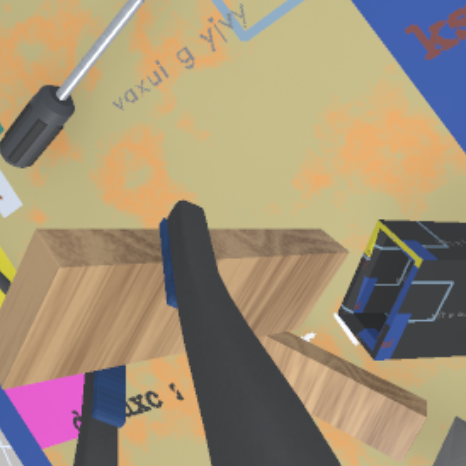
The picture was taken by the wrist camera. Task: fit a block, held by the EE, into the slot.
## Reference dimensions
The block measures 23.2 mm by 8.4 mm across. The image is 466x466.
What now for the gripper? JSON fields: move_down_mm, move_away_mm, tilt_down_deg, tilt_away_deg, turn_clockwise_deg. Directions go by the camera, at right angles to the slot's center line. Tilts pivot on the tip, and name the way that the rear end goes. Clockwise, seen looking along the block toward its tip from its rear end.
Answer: {"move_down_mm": 2.5, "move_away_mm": -0.9, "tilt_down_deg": -3, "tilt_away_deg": 23, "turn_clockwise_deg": -2}

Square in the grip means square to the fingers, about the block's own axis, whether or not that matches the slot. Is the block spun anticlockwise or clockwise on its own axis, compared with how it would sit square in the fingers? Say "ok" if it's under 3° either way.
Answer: Anticlockwise
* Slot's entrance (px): (376, 289)
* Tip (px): (310, 278)
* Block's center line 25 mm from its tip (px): (247, 285)
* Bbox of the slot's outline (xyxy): [347, 237, 408, 341]
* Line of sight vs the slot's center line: 49°
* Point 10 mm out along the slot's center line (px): (341, 289)
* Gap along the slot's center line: 17.8 mm
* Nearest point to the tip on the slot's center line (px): (314, 289)
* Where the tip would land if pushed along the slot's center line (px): (372, 278)
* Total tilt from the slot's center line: 24°
